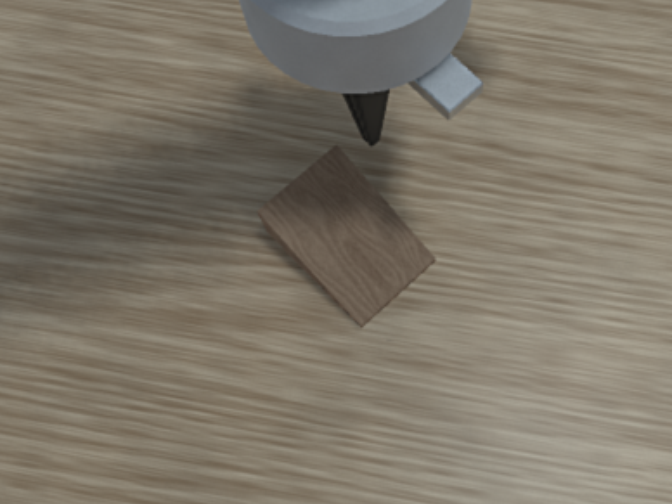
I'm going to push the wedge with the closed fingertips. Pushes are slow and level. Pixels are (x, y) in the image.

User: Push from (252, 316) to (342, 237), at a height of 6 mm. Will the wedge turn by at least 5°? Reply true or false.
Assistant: true
